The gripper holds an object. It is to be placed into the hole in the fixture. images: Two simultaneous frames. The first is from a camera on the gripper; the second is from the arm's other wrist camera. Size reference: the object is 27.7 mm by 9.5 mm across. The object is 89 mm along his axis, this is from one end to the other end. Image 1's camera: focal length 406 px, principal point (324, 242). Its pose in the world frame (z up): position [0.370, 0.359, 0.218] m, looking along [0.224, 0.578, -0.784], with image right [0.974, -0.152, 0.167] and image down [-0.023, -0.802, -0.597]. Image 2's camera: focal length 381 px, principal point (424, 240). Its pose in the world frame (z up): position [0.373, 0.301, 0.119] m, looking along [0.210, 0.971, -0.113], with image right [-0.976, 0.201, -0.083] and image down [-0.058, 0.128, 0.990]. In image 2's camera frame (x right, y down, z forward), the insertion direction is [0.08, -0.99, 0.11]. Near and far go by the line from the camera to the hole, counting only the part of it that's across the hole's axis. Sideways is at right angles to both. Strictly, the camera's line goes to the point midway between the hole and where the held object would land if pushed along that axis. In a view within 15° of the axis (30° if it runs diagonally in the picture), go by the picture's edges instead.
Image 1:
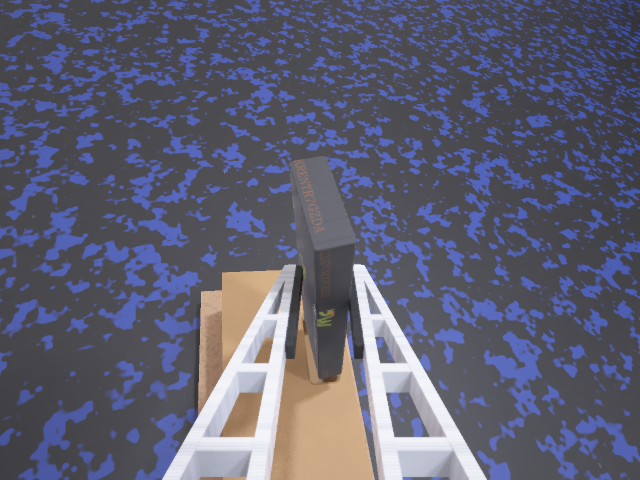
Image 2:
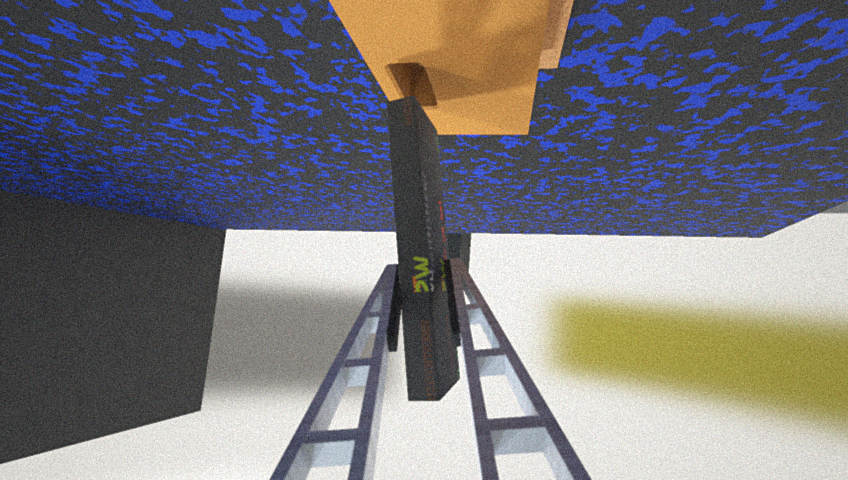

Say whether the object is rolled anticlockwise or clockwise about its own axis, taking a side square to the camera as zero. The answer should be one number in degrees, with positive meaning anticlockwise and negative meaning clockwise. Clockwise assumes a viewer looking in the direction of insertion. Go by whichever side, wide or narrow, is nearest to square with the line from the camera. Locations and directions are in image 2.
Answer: 16
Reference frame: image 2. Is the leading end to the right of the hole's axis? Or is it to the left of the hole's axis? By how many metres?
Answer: right, 0.0006 m
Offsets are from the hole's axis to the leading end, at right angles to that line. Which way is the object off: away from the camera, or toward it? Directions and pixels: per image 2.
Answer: toward
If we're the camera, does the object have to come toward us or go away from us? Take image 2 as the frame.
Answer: away from us
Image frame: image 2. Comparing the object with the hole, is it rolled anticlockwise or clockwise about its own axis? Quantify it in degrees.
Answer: anticlockwise, 5°
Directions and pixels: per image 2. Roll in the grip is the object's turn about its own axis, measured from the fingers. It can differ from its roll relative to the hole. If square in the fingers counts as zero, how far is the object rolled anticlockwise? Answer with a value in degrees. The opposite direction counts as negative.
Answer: 14
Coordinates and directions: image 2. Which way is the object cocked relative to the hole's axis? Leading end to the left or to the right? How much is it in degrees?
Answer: left, 9°
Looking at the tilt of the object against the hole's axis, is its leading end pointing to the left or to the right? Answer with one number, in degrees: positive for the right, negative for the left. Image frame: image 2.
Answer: -9
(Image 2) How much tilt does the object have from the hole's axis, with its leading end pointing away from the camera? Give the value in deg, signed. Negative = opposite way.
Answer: 3
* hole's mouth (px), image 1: (319, 347)
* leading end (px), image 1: (322, 343)
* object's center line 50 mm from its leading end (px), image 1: (321, 283)
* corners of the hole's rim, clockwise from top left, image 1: (302, 317), (327, 315), (339, 380), (311, 383)
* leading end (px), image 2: (413, 117)
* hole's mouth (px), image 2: (414, 89)
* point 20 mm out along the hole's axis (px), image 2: (409, 143)
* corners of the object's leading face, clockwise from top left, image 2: (385, 101), (414, 94), (437, 130), (413, 135)
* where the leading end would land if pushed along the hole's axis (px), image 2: (416, 84)
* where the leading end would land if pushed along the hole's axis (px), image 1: (317, 355)
